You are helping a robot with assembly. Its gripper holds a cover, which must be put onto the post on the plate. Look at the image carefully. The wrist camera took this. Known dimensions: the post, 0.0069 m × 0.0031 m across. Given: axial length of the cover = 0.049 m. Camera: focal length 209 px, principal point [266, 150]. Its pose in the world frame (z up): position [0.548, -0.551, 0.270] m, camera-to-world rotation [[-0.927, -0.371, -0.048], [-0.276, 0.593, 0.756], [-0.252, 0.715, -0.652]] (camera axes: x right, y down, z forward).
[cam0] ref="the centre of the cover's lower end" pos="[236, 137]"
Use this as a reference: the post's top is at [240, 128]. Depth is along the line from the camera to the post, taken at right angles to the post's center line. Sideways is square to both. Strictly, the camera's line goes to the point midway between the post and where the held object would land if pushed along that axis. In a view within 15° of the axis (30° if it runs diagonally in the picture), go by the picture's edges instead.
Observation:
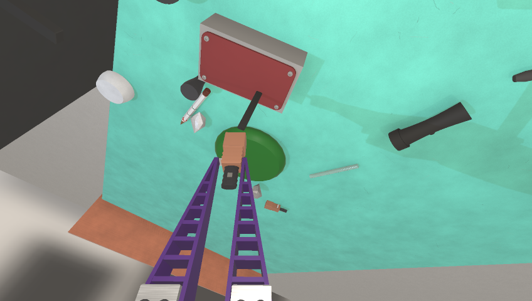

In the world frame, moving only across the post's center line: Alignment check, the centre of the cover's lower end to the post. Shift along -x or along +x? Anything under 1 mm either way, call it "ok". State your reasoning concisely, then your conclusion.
Move right ≈ -0.1 mm, along [-0.99, 0.14, 0.00]
Move to the far side ≈ 0.1 mm, along [0.14, 0.99, 0.00]
x: -0.1 × -0.99 + 0.1 × 0.14 = 0.1 mm
Answer: ok
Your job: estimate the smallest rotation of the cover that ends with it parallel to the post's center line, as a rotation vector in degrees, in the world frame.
[-6, 13, 0]
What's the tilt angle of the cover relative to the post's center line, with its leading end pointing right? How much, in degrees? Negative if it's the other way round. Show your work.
Leading end at [236, 137]
30 mm back along its center line: [232, 165]
If it were straight, that would be at [222, 165]
The difference has a component of 8.9 px right
At about 1.37 px/mm, that's 8.9 / 1.37 = 6.5 mm
Its back end leans asin(6.5 / 30) = 13° that way, so its leading end points left
Answer: -13
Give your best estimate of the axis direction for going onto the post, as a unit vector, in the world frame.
[0.00, 0.00, -1.00]
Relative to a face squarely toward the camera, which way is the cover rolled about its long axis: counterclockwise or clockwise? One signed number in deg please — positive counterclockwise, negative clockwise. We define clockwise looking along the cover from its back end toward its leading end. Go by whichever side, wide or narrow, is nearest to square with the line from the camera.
11
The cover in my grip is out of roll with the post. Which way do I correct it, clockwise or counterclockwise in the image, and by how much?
Clockwise, by 16°.
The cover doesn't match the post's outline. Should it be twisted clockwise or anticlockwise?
clockwise
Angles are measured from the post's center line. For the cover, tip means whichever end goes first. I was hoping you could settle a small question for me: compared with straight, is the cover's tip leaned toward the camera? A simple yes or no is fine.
No
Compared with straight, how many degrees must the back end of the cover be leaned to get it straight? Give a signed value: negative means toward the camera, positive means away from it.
+7°
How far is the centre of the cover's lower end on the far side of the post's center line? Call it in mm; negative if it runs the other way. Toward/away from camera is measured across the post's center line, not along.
-0.1
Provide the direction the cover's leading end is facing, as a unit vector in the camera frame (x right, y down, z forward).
[0.00, -0.72, 0.69]
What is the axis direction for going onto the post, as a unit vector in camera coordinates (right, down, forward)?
[0.25, -0.71, 0.65]
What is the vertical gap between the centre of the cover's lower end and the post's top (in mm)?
12.1
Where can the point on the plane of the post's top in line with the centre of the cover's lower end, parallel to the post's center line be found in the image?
[241, 128]
